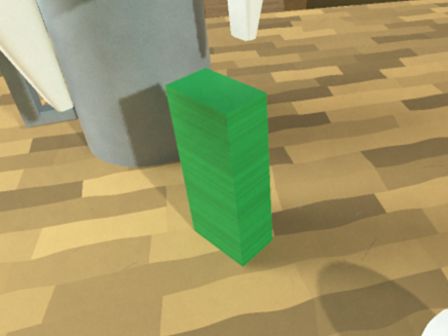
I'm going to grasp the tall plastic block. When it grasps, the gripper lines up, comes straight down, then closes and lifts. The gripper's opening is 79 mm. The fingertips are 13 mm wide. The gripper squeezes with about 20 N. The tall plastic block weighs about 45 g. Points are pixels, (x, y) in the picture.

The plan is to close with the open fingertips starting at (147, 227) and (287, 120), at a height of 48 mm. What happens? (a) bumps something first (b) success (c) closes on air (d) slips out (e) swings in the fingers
b
